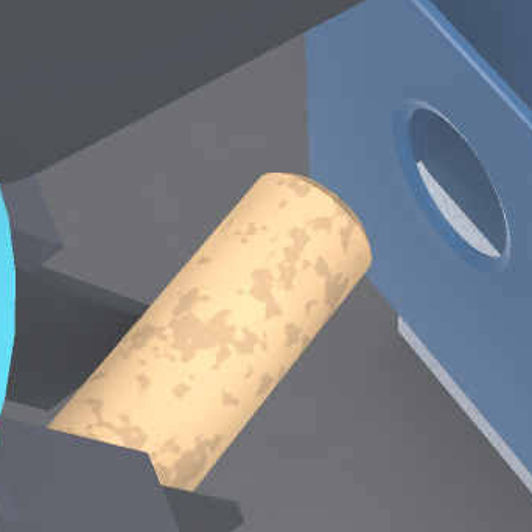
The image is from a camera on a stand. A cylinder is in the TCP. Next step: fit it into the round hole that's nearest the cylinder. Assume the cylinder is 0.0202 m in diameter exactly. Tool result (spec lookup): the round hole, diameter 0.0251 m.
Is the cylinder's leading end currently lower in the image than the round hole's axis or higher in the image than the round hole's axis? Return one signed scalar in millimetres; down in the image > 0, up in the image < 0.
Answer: -5.9
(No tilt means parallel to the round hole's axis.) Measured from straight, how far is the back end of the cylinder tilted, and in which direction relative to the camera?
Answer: 10°, toward the camera
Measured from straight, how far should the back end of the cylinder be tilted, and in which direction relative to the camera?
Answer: 10°, away from the camera
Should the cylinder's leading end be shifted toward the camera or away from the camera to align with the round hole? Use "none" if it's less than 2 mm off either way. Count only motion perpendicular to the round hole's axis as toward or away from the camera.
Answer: none
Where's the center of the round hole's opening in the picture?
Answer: (449, 187)
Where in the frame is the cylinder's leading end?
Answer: (320, 216)
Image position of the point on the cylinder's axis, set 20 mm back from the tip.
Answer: (238, 315)
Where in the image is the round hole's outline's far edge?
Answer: (422, 202)
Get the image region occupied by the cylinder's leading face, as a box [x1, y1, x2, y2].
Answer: [272, 173, 367, 257]
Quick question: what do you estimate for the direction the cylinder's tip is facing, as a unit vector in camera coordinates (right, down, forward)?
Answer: [0.54, -0.73, 0.42]
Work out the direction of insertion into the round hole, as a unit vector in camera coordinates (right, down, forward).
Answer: [0.80, -0.50, 0.32]
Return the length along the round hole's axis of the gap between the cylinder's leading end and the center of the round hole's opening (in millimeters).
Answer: 19.4
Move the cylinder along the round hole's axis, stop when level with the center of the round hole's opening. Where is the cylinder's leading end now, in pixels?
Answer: (428, 153)
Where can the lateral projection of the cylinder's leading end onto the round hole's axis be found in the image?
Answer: (342, 250)
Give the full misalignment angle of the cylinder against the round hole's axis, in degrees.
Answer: 21
